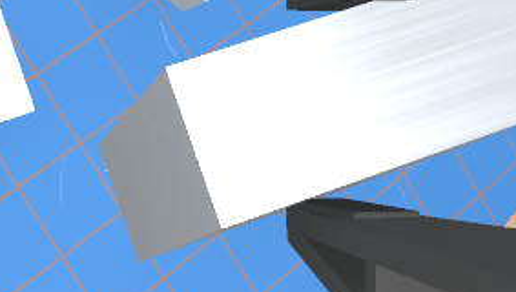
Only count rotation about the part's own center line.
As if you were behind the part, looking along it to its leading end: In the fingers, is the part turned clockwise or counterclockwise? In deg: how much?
18.0 degrees counterclockwise
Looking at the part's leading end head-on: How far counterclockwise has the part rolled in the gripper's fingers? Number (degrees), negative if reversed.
-18.0
